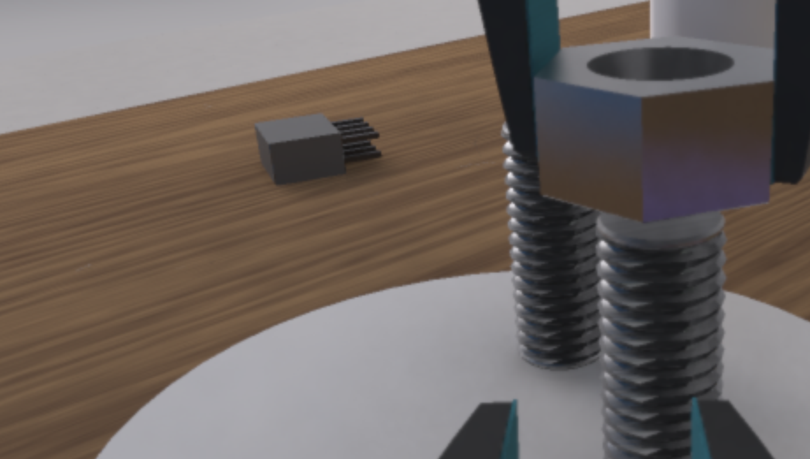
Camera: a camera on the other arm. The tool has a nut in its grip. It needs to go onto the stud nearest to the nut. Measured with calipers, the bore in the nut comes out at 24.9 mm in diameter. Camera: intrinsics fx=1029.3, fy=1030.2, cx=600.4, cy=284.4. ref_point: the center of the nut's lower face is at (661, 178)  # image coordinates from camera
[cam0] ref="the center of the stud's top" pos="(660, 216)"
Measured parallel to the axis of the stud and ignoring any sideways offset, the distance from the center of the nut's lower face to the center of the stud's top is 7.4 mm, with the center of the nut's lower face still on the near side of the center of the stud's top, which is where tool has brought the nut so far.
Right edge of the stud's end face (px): (721, 216)
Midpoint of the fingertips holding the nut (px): (661, 161)
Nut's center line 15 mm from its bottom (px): (660, 94)
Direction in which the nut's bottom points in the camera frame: [0.03, 0.91, 0.42]
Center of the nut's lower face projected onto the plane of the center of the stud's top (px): (661, 217)
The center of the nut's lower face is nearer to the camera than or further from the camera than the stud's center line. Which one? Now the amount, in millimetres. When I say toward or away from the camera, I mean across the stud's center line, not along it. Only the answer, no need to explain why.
Nearer, 0.1 mm
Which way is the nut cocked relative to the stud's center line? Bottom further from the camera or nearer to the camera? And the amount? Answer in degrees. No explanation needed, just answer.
0°
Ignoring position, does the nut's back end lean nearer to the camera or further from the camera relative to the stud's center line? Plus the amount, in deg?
0°
